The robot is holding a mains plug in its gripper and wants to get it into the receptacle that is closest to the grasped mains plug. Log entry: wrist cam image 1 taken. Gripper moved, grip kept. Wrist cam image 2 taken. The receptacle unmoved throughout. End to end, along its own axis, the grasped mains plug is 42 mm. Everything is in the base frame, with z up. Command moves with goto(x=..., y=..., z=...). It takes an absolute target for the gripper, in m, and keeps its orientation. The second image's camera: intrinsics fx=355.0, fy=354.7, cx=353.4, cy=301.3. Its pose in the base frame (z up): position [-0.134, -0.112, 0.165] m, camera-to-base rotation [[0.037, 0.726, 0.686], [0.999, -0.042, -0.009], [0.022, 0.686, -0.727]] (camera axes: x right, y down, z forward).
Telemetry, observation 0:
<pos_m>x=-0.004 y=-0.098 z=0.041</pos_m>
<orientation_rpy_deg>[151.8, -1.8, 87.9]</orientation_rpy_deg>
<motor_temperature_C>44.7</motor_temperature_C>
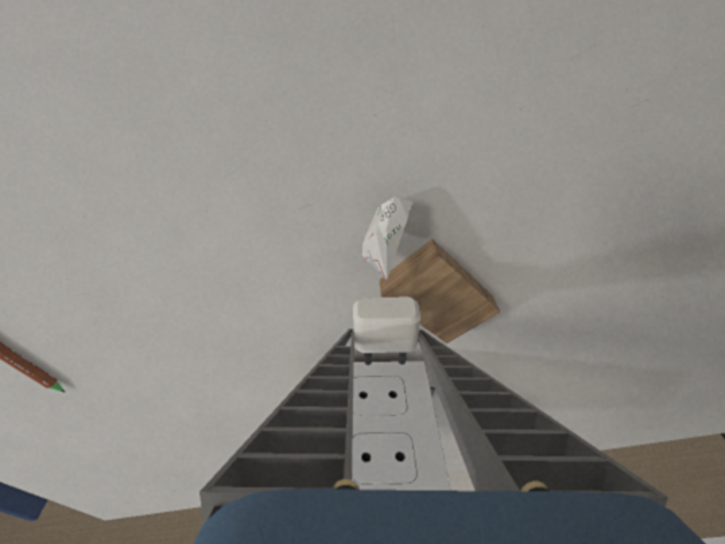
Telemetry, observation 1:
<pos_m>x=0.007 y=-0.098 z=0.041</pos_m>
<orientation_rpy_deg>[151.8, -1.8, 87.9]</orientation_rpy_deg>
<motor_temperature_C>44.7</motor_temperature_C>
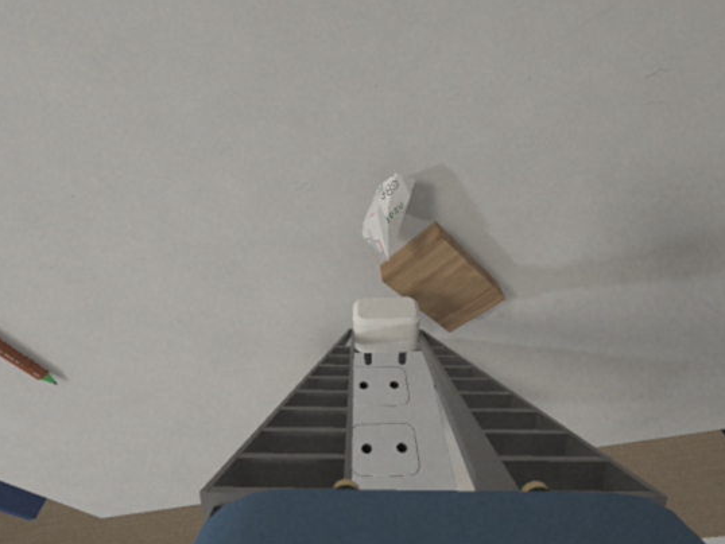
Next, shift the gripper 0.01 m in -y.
goto(x=0.007, y=-0.108, z=0.041)

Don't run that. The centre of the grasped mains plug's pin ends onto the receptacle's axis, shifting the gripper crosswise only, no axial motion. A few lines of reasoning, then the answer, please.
Now at x=0.007 y=-0.098 z=0.041
Move by x=0.000 y=-0.002 z=-0.003
x: 0.007 + 0.000 = 0.007
y: -0.098 - 0.002 = -0.100
z: 0.041 - 0.003 = 0.038
Final answer: goto(x=0.007, y=-0.100, z=0.038)
